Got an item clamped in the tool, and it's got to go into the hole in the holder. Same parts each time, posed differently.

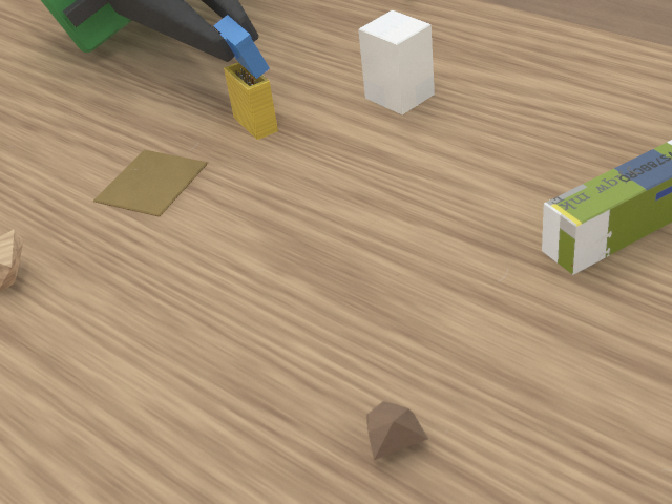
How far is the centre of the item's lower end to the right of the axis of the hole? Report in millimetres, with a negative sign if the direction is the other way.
4
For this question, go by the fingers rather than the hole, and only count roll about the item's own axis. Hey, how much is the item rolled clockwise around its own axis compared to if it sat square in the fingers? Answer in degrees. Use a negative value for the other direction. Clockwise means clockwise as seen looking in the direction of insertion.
0
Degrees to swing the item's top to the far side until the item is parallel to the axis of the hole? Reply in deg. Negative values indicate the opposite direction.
8
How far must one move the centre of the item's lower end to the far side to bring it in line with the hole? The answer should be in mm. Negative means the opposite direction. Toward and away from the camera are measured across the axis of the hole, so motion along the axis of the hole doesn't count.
0
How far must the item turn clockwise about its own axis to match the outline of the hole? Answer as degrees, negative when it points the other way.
-2
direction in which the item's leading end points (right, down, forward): [0.40, 0.57, 0.72]

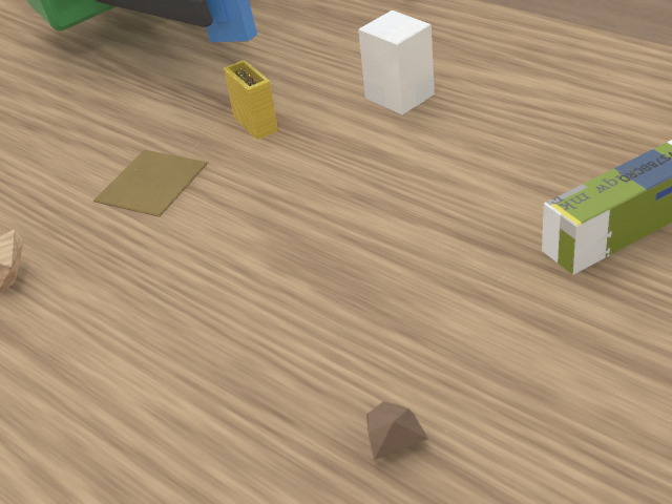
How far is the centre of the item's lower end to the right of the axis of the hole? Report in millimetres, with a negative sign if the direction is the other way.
-3
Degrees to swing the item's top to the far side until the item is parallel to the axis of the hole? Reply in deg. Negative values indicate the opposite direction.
-11
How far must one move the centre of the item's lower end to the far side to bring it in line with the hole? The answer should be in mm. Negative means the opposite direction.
-8
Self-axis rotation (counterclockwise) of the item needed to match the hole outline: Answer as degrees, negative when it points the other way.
-31
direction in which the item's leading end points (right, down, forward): [0.21, 0.84, 0.49]

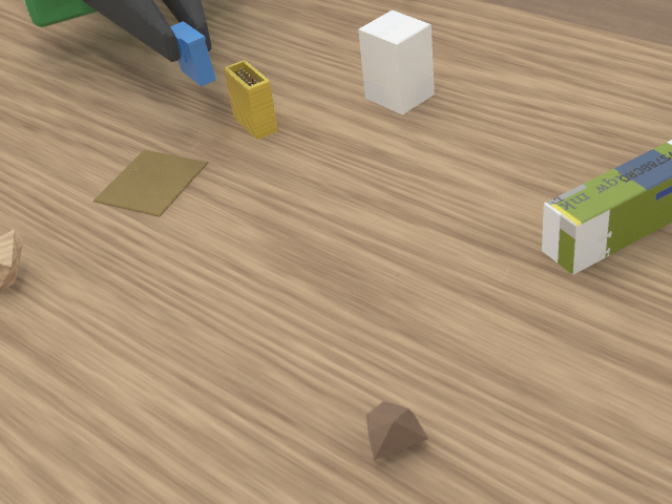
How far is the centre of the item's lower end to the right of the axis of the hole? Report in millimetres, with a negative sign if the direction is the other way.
-23
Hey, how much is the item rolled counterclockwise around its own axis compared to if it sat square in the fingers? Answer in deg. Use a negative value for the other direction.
8
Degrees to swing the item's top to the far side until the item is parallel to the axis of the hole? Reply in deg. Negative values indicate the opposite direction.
-3
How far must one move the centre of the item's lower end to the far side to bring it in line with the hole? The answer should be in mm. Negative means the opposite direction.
9
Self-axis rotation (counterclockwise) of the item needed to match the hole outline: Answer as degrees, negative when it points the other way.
-1
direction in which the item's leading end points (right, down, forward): [0.19, 0.77, 0.60]

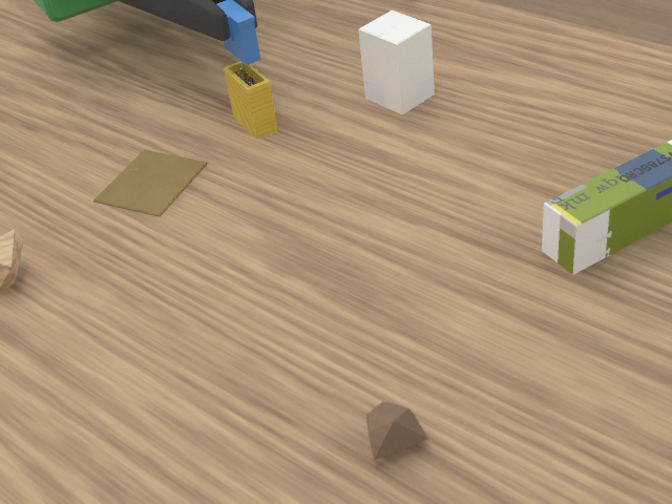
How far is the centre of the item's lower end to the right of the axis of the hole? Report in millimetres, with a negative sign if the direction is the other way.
0
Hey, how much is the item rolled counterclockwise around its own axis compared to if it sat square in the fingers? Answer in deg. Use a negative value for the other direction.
0
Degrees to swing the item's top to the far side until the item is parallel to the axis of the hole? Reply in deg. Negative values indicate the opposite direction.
0
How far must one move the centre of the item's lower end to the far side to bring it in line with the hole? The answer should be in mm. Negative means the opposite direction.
0
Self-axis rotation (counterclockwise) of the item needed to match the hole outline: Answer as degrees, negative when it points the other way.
0
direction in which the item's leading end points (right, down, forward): [0.12, 0.75, 0.65]
